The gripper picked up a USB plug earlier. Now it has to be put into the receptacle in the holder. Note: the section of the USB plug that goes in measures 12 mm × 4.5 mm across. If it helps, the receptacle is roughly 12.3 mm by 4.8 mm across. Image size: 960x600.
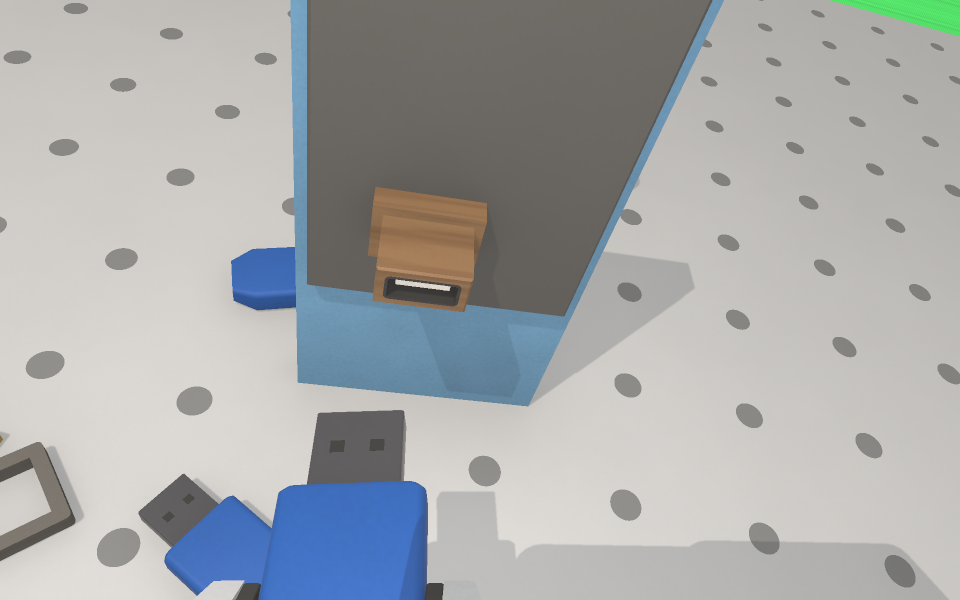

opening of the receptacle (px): [422, 291]
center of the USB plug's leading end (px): [362, 419]
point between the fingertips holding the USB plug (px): [345, 598]
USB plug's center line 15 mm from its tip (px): [353, 519]
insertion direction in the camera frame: [0.00, -0.77, 0.64]
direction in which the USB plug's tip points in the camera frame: [-0.04, -0.71, 0.70]
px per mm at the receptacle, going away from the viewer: 3.7
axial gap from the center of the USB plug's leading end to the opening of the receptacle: 29 mm
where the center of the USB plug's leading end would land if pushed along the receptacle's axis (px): [381, 267]
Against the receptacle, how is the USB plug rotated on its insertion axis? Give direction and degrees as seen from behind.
Anticlockwise 11°
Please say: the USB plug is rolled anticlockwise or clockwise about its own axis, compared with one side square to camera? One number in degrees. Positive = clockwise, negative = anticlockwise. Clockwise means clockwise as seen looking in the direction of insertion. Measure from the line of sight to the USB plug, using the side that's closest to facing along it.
-10
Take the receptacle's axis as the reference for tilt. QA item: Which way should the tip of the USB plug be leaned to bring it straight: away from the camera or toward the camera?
The tip should be leaned 5° toward the camera.
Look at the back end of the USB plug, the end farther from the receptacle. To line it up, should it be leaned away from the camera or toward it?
Away
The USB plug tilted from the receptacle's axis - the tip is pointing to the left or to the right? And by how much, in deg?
1° left
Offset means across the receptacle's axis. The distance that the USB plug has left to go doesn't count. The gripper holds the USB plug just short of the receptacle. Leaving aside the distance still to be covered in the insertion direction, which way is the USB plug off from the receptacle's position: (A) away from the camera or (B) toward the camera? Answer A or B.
B
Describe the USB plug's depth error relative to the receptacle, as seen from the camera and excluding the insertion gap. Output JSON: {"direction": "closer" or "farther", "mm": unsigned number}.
{"direction": "closer", "mm": 5}
